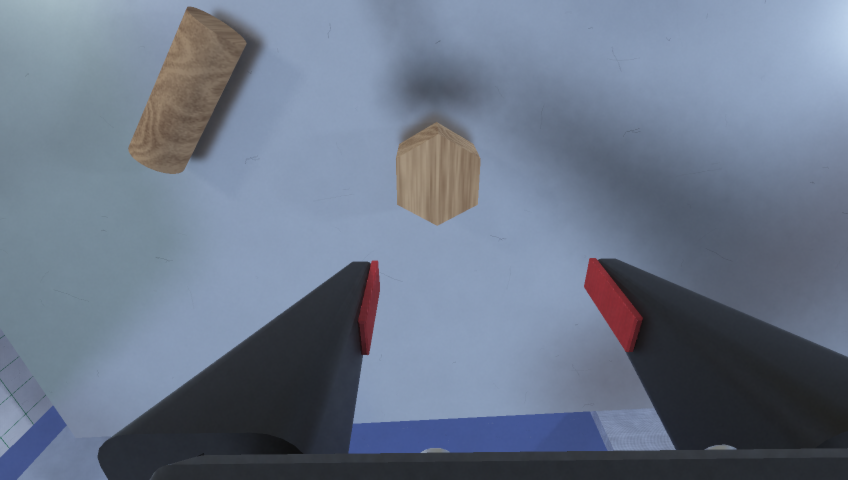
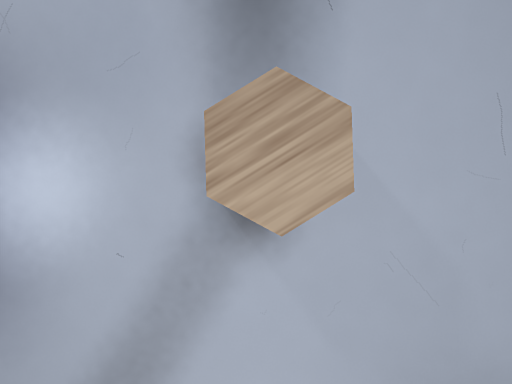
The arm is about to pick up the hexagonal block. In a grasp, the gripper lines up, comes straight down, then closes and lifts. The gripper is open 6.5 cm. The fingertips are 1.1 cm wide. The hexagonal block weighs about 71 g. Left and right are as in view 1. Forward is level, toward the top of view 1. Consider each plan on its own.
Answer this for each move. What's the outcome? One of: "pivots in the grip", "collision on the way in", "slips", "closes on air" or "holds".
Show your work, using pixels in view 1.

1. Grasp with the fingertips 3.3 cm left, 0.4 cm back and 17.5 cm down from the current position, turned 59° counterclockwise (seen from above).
Open fingertips: [381, 186] and [426, 108]
Their height above the table: 2.4 cm
Way in: clear.
The fingers overlap it by 1.8 cm from their tips.
They meet a corner or a slope.
That's too steep for friction to hold.
Answer: slips

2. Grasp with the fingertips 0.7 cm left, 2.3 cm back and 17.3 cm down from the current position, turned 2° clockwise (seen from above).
Open fingertips: [393, 175] and [483, 176]
Their height above the table: 2.6 cm
Way in: clear.
The fingers overlap it by 1.7 cm from their tips.
Width at the pads: 5.6 cm
Once gripped, the pads press on it head-on.
Weight: about 71 g
Center of mass: [436, 173], 0.1 cm horizontally from the middle of where it's gripped
The pads can hold that.
Answer: holds

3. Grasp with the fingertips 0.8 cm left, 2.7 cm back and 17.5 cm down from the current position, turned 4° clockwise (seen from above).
Open fingertips: [393, 177] and [481, 182]
Their height above the table: 2.4 cm
Way in: clear.
The fingers overlap it by 1.8 cm from their tips.
Width at the pads: 5.7 cm
Once gripped, the pads press on it head-on.
Weight: about 71 g
Center of mass: [436, 173], 0.4 cm horizontally from the middle of where it's gripped
The pads can hold that.
Answer: holds
